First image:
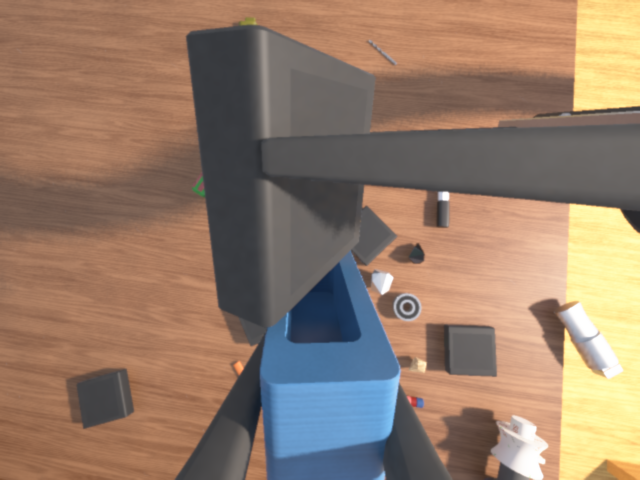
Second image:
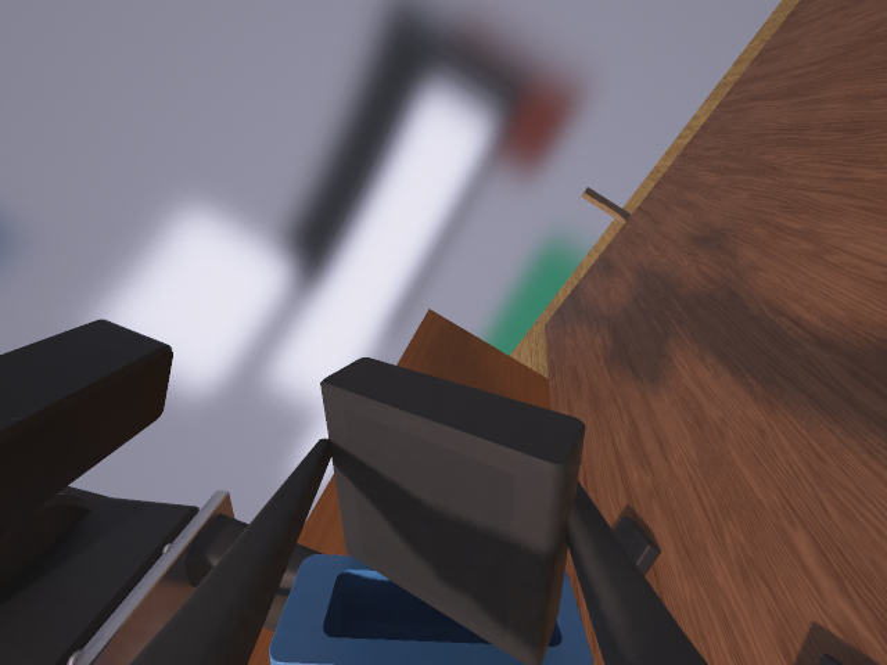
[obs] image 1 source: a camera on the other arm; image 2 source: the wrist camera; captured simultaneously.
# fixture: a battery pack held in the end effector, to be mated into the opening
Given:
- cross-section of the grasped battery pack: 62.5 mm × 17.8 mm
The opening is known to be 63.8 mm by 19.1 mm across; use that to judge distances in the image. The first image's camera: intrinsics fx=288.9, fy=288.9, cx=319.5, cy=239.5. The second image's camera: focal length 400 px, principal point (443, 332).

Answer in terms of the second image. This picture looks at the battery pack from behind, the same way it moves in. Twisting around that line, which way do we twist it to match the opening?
Counterclockwise.
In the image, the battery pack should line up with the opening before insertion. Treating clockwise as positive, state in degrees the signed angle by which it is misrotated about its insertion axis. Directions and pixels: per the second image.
+31°
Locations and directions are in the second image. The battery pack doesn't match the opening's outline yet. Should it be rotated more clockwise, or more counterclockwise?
It should be rotated more counterclockwise.
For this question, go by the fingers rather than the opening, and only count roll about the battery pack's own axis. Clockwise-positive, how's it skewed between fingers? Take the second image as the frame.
+31°
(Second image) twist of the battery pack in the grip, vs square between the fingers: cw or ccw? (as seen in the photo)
cw
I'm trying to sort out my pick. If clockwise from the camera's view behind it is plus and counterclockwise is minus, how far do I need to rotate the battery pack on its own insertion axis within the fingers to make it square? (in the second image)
-31°
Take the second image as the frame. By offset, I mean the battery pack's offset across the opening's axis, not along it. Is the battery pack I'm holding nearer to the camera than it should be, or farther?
It's farther than it should be.
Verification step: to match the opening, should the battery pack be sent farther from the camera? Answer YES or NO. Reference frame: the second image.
NO
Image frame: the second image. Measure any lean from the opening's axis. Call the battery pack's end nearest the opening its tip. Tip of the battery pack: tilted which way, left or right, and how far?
3° to the right
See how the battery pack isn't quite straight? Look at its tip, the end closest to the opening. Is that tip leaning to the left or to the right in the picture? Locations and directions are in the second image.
Right
